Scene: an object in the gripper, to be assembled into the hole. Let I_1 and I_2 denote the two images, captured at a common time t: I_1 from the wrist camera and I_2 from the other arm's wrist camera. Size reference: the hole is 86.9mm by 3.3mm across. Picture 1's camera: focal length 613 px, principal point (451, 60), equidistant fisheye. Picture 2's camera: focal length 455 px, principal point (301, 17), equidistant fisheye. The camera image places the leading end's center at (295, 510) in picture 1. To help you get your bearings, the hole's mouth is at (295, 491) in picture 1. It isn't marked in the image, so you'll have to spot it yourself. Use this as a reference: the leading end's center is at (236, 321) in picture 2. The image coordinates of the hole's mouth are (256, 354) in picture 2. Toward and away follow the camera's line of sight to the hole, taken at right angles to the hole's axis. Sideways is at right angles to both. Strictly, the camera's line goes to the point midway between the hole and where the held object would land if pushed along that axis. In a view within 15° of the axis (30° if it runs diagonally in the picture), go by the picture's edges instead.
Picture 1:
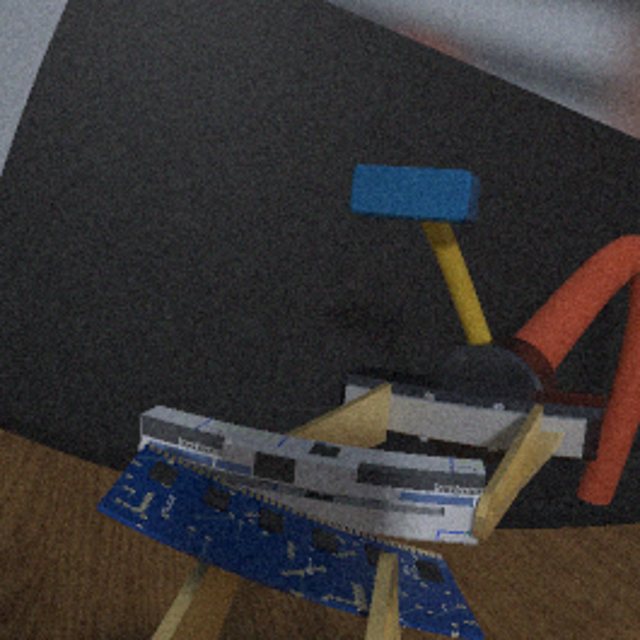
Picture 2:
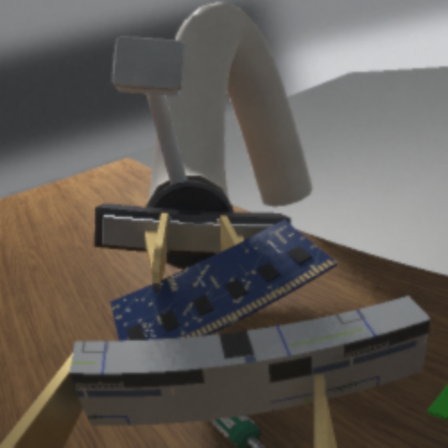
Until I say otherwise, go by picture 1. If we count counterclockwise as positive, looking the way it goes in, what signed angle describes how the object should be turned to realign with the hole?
17°

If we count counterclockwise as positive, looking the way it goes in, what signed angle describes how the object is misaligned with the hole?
-17°
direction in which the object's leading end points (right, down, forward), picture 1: [-0.23, 0.29, 0.93]
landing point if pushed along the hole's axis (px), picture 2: (245, 353)
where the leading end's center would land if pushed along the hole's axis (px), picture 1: (307, 489)

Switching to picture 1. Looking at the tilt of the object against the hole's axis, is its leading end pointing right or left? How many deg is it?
11° left

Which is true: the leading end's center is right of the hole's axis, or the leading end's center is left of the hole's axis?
right

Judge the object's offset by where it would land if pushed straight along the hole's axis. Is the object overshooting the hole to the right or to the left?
right
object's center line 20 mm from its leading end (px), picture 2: (217, 292)
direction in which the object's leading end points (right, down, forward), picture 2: [0.47, 0.00, -0.88]

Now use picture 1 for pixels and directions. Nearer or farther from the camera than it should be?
nearer

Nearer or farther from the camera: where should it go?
farther
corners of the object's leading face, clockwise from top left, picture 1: (154, 445), (435, 552), (432, 556), (152, 450)

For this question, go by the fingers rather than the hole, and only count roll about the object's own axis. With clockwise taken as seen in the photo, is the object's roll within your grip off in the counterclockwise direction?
No

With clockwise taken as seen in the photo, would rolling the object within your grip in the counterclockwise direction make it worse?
No
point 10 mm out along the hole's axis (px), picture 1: (288, 503)
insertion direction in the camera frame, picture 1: [-0.04, 0.33, 0.94]

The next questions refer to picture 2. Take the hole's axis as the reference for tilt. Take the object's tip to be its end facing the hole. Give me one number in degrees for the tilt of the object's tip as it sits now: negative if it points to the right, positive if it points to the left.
-11°
